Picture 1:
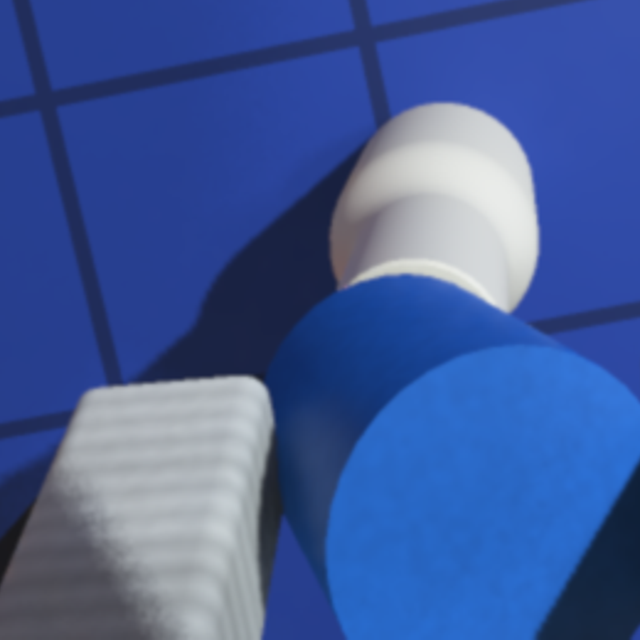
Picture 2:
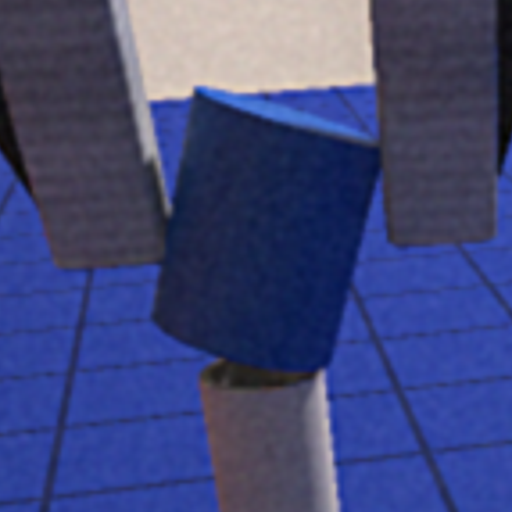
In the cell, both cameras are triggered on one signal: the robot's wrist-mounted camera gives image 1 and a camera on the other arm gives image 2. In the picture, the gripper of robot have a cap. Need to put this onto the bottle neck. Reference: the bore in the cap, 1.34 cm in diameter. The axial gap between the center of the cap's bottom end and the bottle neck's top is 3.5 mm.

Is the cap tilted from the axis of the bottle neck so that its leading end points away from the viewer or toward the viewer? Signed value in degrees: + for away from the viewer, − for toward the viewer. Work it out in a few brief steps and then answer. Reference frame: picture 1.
Leading end at (396, 413)
10 mm back along its center line: (446, 466)
If it were straight, that would be at (381, 492)
The difference has a component of 32.3 px toward the viewer
At about 18.95 px/mm, that's 32.3 / 18.95 = 1.7 mm
Its back end leans asin(1.7 / 10) = 10° that way, so its leading end points away from the viewer
=> 10
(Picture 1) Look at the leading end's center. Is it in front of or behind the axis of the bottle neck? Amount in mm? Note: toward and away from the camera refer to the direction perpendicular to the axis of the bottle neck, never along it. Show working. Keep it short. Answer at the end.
Picture 1: leading end at (396, 413), bottle neck at (414, 352)
Picture 2: leading end at (242, 340), bottle neck at (260, 368)
Let g be the gap along the axis, d the offset away from picture 1's camera, and s the offset to the right in picture 1
s ≈ -0.4 mm
In picture 1 it looks 3.5 mm out along the axis: 0.35 g + 0.94 d + 0.01 s = 3.5
In picture 2 it looks 2.6 mm out along the axis: 0.95 g - 0.3 d - 0.12 s = 2.6
Solving: g = 3.5 mm, d = 2.4 mm
=> 2.4 mm behind
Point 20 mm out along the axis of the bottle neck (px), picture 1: (386, 508)
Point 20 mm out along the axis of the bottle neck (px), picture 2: (228, 138)
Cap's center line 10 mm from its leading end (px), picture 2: (267, 228)
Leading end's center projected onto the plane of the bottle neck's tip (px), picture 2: (247, 378)
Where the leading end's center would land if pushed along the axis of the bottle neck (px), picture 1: (400, 390)
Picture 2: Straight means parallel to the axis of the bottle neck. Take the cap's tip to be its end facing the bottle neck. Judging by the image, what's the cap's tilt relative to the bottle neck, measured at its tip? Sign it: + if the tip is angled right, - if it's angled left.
-20°
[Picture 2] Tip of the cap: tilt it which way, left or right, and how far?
20° to the right
